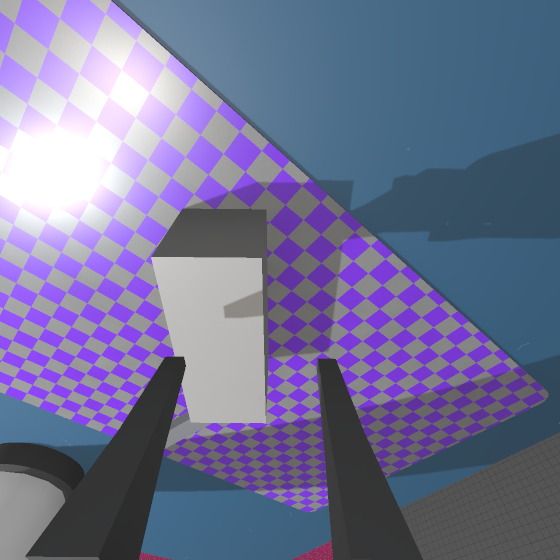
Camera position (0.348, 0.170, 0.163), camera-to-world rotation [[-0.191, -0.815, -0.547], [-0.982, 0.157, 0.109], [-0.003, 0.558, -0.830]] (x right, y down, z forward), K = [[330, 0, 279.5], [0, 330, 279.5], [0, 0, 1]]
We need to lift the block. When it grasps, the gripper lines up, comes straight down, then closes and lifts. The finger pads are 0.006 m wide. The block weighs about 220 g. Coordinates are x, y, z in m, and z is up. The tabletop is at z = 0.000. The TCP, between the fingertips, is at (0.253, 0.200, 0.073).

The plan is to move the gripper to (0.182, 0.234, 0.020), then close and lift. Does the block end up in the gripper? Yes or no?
Yes

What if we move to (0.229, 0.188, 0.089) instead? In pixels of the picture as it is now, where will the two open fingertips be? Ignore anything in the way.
(227, 427) and (360, 429)

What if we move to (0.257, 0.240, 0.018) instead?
(137, 286) and (233, 287)
